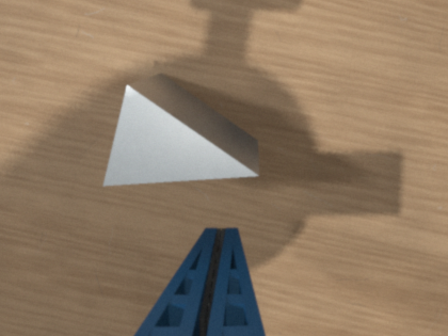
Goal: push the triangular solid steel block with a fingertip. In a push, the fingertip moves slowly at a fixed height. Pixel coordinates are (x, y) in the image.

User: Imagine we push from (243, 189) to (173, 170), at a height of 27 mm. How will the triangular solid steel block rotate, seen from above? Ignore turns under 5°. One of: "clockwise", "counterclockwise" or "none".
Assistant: none
